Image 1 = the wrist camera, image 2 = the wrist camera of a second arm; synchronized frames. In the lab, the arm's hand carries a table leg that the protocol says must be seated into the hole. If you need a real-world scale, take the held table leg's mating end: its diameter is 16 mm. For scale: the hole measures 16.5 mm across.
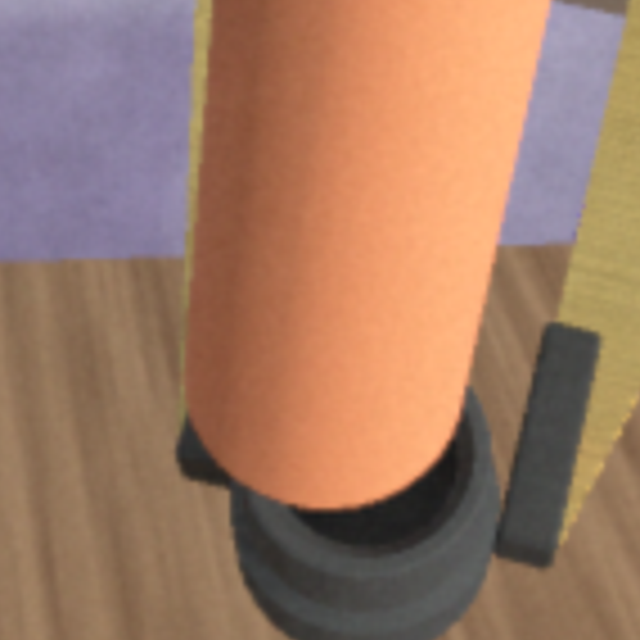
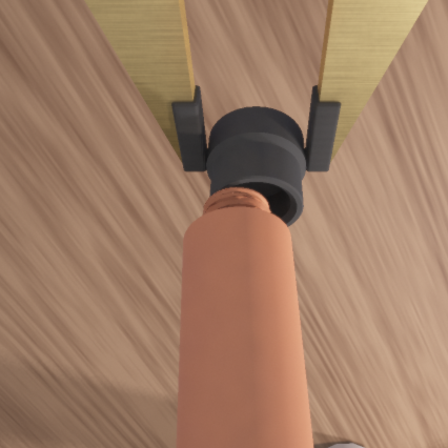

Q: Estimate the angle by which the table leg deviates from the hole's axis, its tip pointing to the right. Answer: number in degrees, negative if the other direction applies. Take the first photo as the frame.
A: -4
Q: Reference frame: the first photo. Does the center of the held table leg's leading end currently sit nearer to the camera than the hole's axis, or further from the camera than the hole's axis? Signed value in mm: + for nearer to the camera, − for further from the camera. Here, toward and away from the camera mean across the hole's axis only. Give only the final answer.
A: -2.1
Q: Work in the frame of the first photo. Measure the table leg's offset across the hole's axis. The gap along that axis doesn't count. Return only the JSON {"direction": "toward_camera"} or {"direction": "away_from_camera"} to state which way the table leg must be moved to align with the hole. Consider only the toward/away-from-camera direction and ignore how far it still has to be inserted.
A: {"direction": "toward_camera"}
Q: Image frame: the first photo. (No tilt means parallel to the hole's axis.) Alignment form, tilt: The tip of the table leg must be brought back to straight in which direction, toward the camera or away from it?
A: The tip must be brought back 3° away from the camera.
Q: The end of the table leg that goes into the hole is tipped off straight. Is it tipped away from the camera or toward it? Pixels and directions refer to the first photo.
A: toward
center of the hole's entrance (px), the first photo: (365, 449)
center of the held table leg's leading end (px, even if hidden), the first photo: (316, 424)
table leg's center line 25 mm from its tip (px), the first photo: (336, 290)
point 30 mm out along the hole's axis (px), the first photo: (368, 309)
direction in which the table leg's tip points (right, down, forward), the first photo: [-0.10, 0.56, 0.83]
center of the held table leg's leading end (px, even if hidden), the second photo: (236, 209)
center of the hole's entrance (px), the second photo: (256, 208)
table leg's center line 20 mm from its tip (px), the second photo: (238, 281)
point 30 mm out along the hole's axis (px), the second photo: (256, 330)
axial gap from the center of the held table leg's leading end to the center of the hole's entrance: 0.9 mm
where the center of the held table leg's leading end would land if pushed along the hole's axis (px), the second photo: (236, 206)
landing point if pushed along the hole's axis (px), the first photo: (316, 427)
